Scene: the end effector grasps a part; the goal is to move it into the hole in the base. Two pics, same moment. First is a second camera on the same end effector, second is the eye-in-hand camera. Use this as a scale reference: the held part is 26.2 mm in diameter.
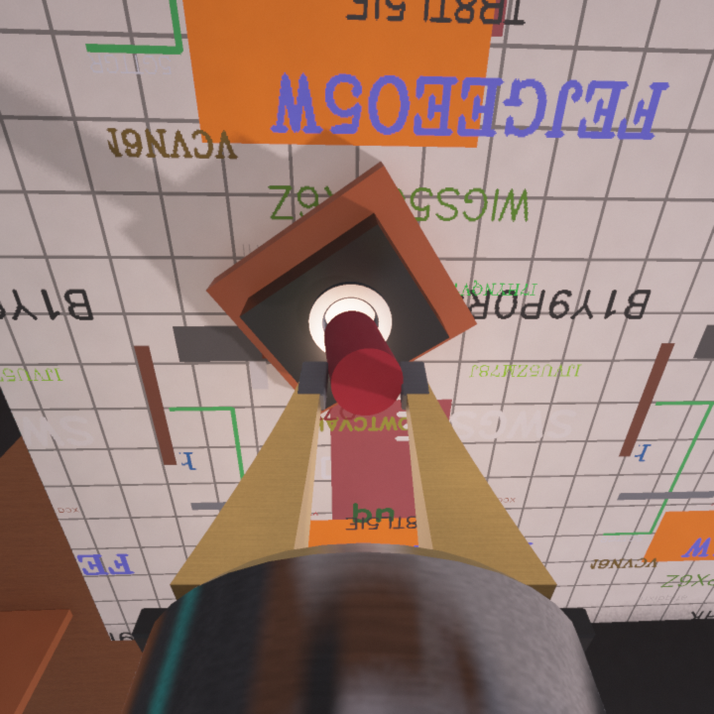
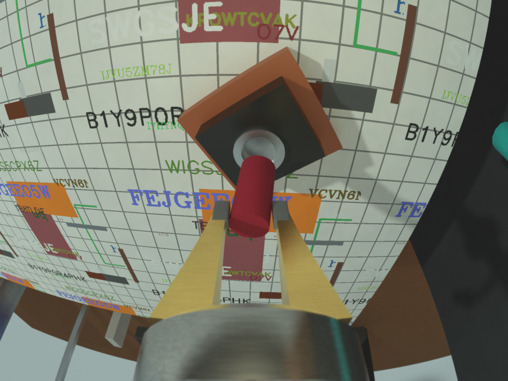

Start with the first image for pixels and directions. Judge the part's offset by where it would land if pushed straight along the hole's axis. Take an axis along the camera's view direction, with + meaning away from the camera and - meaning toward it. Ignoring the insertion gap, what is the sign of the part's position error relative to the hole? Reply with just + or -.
-
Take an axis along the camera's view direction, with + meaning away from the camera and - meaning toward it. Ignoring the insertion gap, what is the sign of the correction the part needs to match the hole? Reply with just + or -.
+
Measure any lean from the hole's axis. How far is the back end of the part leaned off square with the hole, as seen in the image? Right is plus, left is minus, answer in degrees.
5°
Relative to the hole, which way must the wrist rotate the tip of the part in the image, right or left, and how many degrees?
Right, 5 degrees
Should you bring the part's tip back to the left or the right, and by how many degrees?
The right, 5°
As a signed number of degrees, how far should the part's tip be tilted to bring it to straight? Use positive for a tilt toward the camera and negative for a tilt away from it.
+9°
